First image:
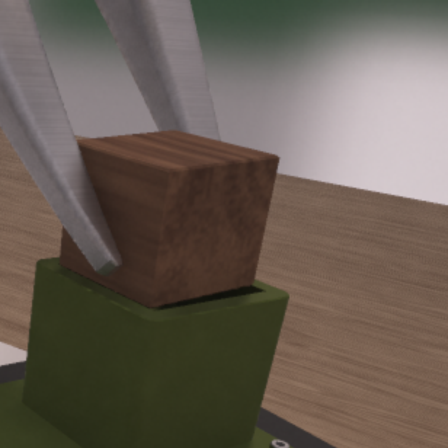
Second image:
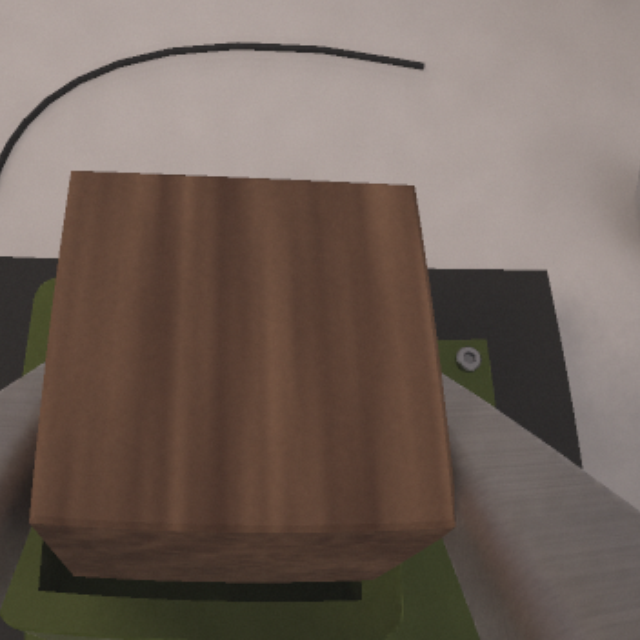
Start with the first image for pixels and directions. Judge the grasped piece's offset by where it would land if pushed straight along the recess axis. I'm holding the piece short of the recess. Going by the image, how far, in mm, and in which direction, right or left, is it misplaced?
1.7 mm, left
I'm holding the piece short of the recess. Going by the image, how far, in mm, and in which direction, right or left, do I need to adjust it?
1.7 mm, right
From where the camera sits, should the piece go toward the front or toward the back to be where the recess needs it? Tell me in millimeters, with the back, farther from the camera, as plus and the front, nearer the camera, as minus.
+2.6 mm
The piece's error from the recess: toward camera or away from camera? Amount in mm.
Toward camera, 2.6 mm.
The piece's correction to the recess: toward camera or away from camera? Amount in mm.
Away from camera, 2.6 mm.
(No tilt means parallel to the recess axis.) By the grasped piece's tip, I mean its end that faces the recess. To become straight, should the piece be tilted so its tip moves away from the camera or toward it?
It should be tilted so its tip moves toward the camera.
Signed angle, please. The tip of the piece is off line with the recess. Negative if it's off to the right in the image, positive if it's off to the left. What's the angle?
-2°
